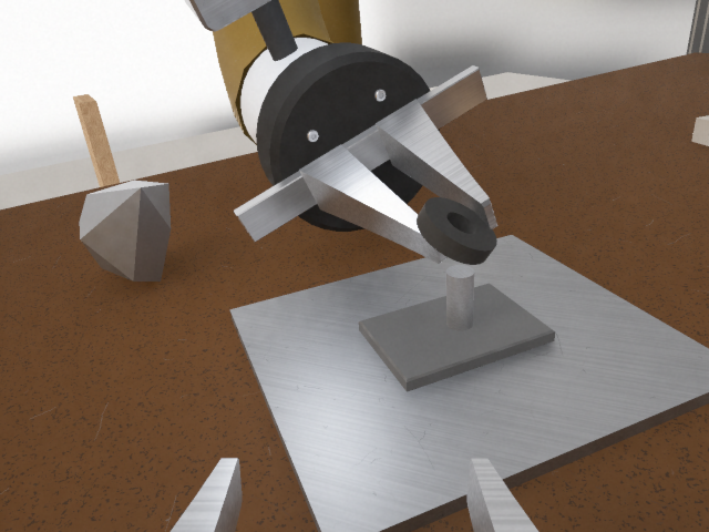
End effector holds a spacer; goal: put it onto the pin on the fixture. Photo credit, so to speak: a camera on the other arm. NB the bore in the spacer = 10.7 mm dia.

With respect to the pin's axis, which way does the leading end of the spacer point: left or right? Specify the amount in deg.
30° left
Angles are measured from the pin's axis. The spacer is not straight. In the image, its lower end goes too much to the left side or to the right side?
left
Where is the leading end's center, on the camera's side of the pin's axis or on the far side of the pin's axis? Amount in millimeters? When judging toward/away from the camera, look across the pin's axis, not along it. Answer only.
5.4 mm to the camera's side
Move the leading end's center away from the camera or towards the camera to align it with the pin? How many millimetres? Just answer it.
5.4 mm away
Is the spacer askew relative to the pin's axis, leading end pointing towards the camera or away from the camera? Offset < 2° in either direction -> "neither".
away
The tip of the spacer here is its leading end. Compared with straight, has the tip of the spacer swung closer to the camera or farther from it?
farther
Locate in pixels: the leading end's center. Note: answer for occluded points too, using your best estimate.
(451,237)
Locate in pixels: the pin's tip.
(460,271)
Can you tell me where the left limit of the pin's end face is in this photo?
(446,271)
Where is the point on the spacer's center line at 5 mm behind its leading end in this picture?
(459,225)
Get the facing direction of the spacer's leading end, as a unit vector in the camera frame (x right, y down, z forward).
[-0.41, 0.72, 0.56]
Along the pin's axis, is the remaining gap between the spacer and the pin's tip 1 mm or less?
no
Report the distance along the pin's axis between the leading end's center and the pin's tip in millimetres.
15.5 mm
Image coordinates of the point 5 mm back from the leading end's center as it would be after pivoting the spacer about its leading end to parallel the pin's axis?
(451,223)
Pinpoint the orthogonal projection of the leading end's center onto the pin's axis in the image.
(460,230)
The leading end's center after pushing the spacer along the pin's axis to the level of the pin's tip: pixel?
(451,278)
